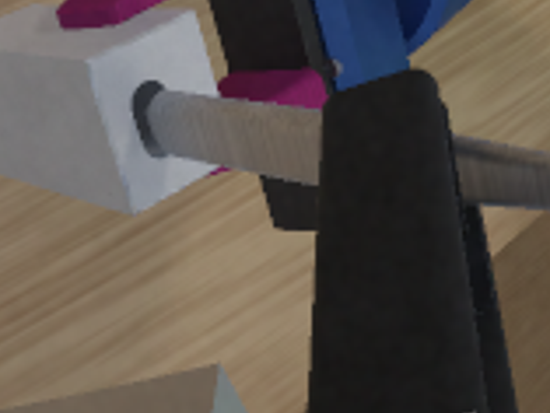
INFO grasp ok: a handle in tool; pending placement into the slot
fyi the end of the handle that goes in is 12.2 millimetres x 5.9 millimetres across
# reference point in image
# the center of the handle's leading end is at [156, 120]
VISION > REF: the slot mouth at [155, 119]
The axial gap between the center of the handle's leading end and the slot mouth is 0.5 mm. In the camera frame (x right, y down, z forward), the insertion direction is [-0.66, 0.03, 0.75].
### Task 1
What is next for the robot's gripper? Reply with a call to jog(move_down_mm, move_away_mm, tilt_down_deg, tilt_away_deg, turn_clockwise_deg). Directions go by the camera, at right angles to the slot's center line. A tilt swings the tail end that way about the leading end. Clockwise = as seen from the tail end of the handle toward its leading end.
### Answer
jog(-0.1, 0.0, 0, 0, 0)
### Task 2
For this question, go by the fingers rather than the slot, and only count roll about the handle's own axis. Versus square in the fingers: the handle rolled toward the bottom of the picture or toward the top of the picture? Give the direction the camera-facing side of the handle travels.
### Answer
Up
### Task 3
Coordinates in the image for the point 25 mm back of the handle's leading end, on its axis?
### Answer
[248, 136]
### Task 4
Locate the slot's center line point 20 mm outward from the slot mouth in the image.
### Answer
[226, 131]
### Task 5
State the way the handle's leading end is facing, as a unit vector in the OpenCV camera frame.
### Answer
[-0.67, 0.03, 0.74]
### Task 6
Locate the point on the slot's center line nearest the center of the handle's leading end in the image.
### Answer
[157, 120]
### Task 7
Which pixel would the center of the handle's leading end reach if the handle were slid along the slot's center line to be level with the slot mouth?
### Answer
[155, 120]
